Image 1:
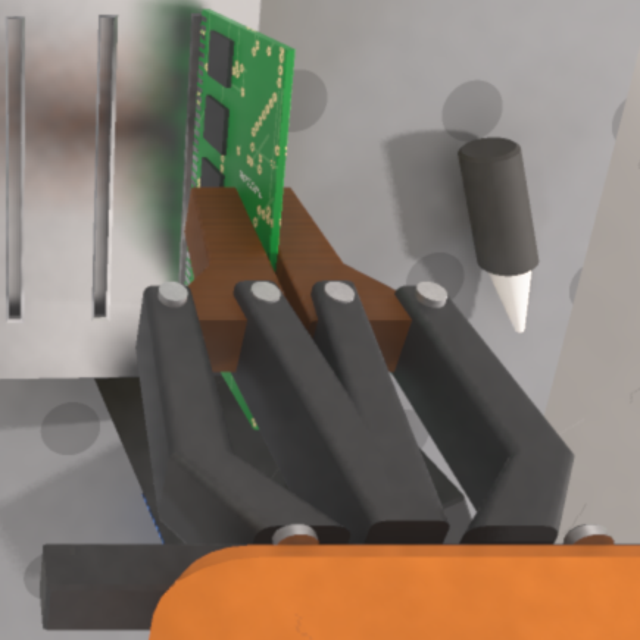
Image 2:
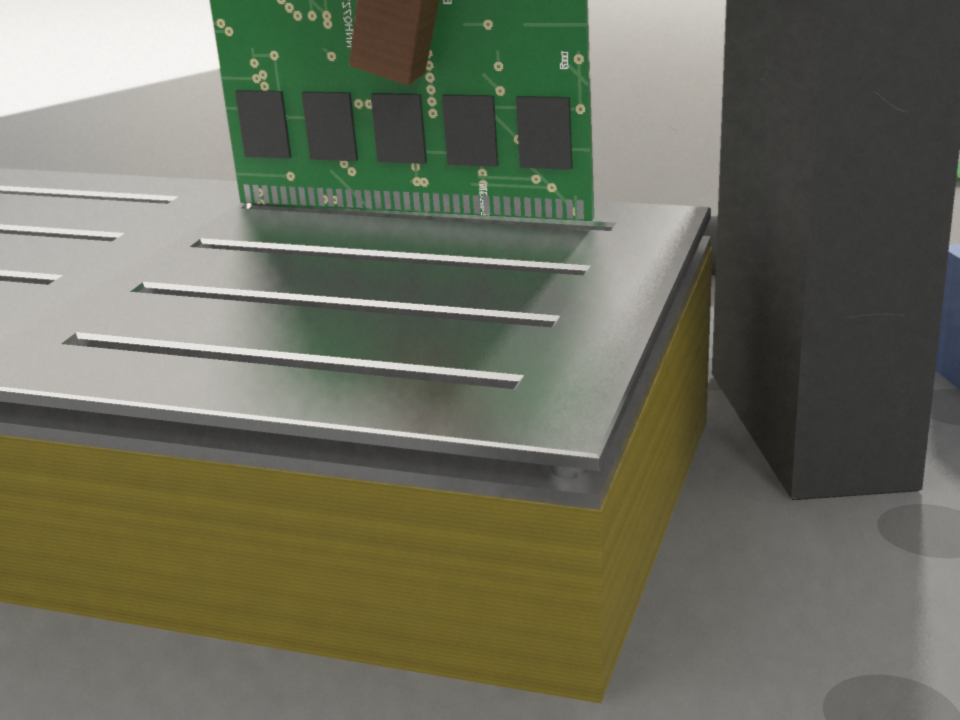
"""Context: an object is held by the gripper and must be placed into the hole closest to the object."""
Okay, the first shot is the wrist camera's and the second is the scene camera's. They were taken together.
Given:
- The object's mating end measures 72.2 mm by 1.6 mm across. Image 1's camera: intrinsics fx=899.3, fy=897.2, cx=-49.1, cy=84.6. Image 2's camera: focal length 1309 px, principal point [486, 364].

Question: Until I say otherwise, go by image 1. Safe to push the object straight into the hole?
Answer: Not yet. Move the object 2.4 mm toward the bottom of the picture. Then slide it straight in.
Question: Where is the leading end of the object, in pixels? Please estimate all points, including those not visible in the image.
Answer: [195, 164]
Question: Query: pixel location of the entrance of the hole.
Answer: [193, 173]
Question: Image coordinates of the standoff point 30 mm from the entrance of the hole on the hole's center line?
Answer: [233, 223]
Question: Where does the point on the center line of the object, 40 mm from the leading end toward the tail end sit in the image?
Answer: [256, 230]
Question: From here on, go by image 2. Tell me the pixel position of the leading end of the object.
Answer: [409, 210]
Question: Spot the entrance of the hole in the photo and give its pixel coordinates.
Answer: [421, 215]
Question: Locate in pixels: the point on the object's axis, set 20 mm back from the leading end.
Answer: [400, 107]
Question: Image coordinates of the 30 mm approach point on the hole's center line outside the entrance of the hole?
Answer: [408, 58]
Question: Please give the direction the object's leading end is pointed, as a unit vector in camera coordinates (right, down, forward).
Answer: [0.06, 0.90, 0.44]
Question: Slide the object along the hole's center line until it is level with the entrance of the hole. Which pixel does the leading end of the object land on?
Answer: [410, 214]
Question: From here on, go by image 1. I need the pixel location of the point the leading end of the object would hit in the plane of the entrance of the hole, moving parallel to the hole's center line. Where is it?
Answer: [194, 163]
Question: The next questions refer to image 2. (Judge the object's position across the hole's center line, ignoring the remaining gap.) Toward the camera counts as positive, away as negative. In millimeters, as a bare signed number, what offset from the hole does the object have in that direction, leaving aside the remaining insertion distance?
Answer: -1.1
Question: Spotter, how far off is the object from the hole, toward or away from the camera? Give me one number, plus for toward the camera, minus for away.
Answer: -1.1 mm
